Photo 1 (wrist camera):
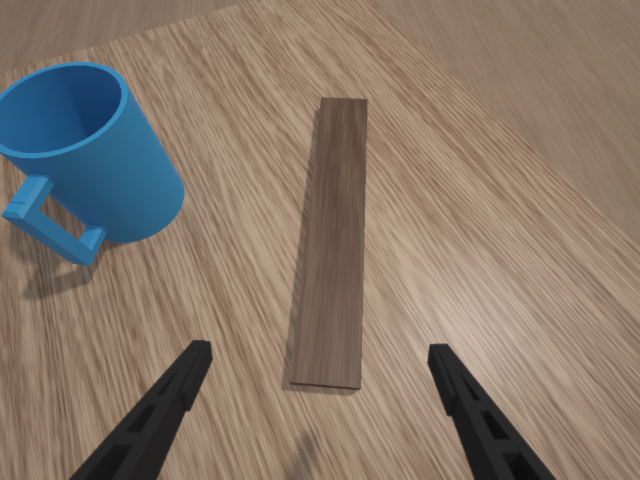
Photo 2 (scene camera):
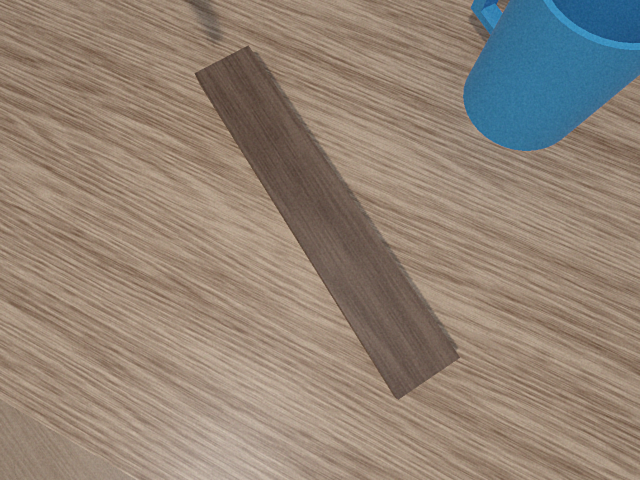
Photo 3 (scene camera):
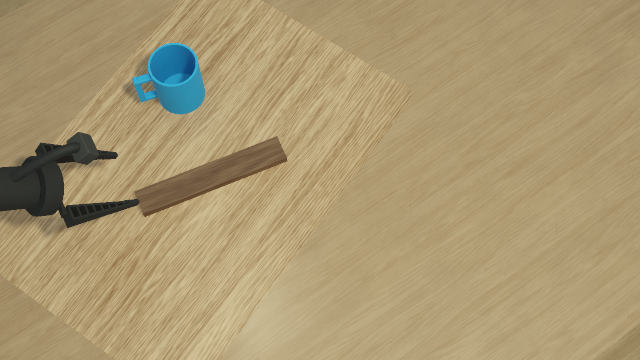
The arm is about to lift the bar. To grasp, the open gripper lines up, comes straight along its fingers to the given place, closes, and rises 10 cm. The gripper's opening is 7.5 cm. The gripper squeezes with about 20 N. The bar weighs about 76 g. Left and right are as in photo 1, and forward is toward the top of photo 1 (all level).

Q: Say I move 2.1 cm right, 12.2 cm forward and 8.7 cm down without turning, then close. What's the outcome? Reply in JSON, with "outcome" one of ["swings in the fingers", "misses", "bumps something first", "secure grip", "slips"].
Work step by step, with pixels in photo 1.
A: Open fingertips: (298, 201) and (402, 201)
Their height above the table: 1.7 cm
Way in: clear.
Between the pads: nothing. They close 0.1 cm to the side of it.
Answer: {"outcome": "misses"}

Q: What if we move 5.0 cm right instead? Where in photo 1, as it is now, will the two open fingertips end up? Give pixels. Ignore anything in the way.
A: (356, 348) and (574, 351)

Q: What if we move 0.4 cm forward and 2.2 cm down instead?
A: (228, 351) and (412, 354)

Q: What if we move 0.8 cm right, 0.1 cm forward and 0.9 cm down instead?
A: (239, 352) and (441, 355)

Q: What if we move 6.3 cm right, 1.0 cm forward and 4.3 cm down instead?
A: (376, 346) and (538, 348)
